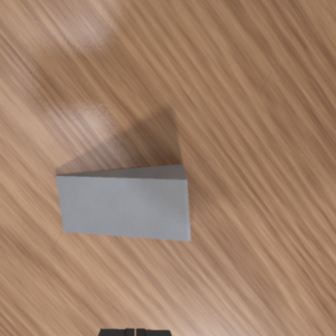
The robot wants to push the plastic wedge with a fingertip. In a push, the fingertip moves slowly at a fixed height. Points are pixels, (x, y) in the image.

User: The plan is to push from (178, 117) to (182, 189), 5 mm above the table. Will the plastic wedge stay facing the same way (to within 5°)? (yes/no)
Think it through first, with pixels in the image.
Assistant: In the image, it goes mostly down.
The center of mass is at (139, 202).
The push's line passes right of the center of mass.
Pushing down, right of the center of mass, turns it clockwise.
Answer: no
